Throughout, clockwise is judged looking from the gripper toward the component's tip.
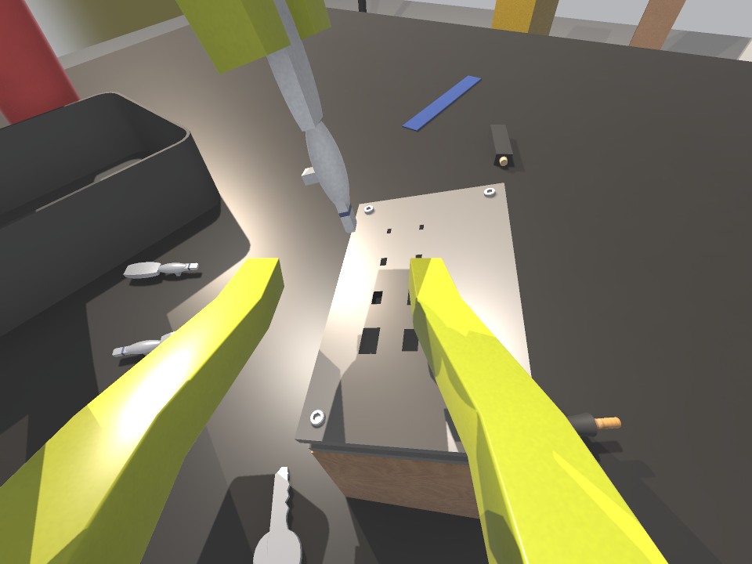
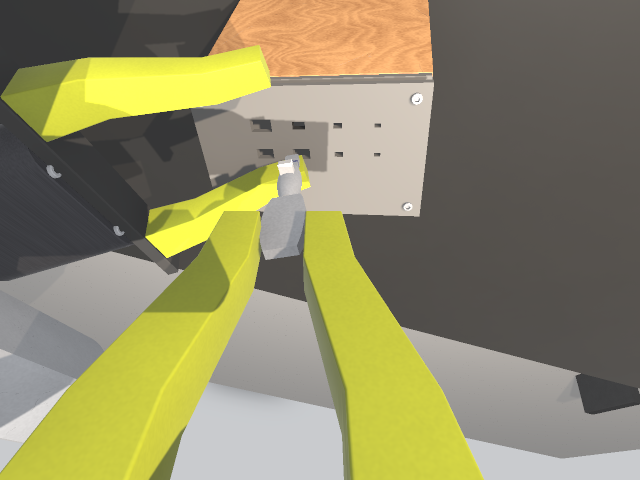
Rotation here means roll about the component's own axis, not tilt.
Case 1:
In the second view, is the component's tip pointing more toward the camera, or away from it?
away
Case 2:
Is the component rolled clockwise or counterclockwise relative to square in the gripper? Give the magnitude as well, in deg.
counterclockwise, 11°
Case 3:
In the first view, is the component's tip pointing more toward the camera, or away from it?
away
